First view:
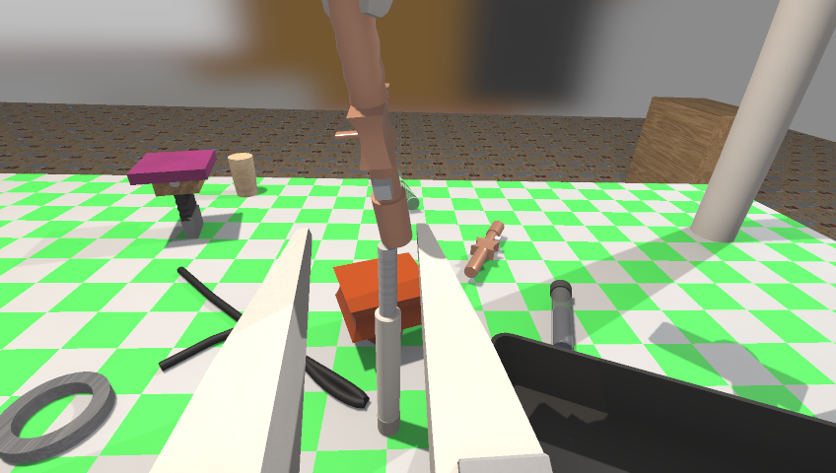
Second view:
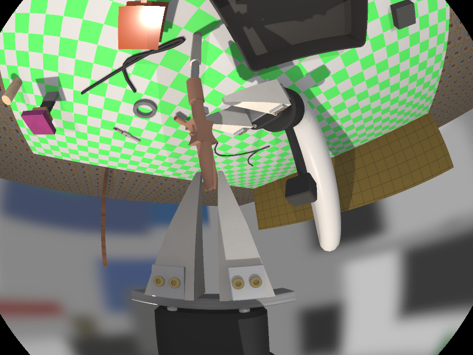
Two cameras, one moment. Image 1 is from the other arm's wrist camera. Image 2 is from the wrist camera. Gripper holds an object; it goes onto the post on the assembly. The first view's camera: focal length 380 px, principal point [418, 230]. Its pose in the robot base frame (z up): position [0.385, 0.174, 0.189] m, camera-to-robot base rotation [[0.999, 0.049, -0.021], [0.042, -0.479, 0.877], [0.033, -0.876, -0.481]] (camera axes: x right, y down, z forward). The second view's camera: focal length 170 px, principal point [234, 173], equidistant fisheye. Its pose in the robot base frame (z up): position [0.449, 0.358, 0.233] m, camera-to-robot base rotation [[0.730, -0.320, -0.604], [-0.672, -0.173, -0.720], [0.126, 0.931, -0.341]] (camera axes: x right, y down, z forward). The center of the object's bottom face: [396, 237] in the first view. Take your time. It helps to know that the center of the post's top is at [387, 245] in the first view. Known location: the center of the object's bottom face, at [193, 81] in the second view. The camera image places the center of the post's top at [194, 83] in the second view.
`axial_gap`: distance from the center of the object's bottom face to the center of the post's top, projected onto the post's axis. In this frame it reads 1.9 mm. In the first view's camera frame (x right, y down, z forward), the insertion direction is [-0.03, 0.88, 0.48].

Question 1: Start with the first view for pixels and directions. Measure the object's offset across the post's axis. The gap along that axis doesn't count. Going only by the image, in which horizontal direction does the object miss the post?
Rightward
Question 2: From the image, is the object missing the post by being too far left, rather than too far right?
No
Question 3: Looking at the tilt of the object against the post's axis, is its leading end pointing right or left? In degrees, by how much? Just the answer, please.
8.6 degrees right
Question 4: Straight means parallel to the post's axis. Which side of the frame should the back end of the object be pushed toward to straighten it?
Right
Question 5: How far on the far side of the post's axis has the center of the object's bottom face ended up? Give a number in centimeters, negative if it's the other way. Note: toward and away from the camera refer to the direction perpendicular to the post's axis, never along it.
0.31
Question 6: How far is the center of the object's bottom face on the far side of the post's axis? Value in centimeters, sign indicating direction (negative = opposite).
0.31
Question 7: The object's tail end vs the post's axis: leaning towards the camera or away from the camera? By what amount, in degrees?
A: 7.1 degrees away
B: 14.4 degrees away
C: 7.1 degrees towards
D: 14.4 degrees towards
D
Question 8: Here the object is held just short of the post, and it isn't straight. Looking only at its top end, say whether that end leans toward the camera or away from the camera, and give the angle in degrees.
Toward the camera, 14.4°
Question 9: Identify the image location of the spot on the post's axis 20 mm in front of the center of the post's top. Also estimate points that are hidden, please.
[387, 198]
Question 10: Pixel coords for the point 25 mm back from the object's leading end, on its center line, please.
[386, 186]
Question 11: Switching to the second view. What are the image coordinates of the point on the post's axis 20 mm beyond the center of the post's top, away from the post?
[194, 99]
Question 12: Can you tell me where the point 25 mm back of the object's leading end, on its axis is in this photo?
[197, 105]
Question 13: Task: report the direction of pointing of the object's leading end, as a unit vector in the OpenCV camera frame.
[-0.21, -0.98, 0.06]
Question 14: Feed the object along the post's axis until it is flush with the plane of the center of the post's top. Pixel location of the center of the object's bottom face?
[193, 79]
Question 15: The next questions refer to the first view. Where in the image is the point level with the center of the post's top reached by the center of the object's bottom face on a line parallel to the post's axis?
[396, 241]
